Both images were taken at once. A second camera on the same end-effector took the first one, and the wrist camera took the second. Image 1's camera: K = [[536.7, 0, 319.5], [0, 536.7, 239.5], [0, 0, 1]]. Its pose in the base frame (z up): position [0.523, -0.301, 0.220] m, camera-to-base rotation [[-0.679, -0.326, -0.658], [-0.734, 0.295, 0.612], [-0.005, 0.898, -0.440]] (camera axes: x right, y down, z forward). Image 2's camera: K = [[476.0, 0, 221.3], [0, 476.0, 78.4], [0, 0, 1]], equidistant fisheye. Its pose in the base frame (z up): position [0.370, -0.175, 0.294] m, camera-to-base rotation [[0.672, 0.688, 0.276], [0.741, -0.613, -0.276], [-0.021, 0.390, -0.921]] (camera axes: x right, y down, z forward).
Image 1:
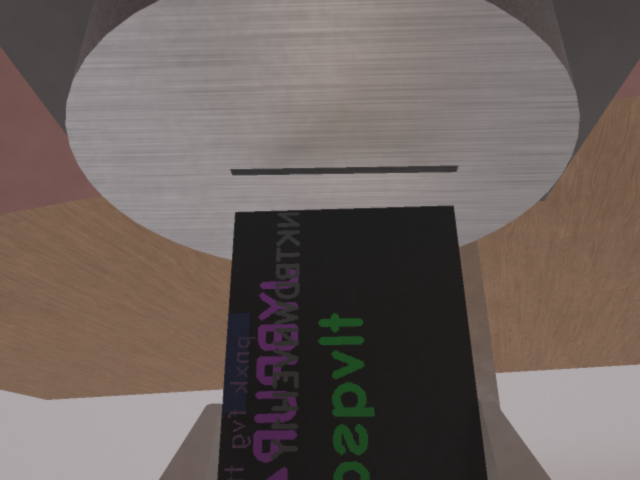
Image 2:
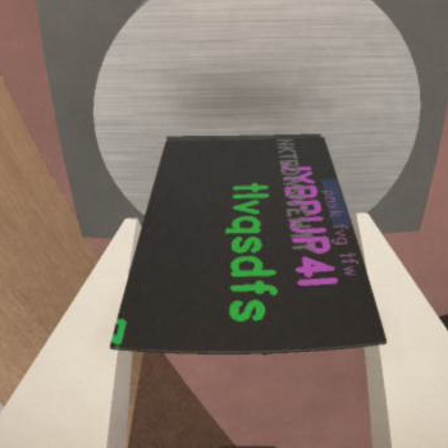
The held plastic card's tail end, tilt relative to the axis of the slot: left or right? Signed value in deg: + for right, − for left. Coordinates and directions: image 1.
+0.6
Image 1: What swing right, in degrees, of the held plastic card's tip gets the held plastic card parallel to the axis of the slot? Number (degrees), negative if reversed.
+0.6
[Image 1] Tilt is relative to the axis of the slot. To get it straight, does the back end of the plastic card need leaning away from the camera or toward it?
Toward the camera
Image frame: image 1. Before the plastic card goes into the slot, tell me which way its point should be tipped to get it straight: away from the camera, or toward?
Away
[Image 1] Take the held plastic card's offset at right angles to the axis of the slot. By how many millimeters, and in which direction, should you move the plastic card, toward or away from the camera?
4.3 mm toward the camera
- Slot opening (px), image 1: (343, 170)
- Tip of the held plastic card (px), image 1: (343, 209)
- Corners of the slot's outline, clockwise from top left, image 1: (230, 169), (458, 165), (456, 172), (232, 175)
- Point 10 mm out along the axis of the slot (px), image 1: (344, 205)
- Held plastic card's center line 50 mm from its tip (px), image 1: (349, 420)
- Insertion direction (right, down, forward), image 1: [0.01, -0.90, 0.44]
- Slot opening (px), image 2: (244, 138)
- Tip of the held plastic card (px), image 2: (244, 140)
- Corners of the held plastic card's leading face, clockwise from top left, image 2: (169, 140), (320, 137), (319, 139), (169, 143)
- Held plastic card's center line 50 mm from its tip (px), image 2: (246, 236)
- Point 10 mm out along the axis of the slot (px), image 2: (244, 153)
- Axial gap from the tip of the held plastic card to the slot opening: 8.5 mm
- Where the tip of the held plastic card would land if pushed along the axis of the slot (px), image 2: (244, 128)
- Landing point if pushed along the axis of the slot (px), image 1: (342, 179)
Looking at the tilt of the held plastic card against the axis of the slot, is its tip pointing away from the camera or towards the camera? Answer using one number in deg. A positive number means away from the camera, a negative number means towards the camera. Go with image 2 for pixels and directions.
+1.7
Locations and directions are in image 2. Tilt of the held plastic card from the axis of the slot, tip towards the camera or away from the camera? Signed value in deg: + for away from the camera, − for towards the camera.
+1.7
